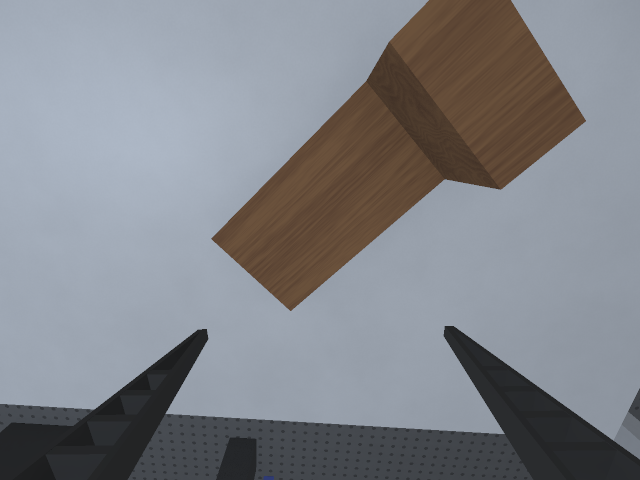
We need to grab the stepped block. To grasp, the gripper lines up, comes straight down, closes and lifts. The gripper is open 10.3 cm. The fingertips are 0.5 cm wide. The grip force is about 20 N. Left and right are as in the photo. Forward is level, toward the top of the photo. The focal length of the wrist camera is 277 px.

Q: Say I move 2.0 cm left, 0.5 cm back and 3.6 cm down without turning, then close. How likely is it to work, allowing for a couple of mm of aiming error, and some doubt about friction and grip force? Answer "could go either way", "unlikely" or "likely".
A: unlikely

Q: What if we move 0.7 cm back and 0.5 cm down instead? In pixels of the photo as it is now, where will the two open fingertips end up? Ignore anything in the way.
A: [213, 340] and [437, 337]

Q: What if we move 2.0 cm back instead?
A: [212, 371] and [438, 369]
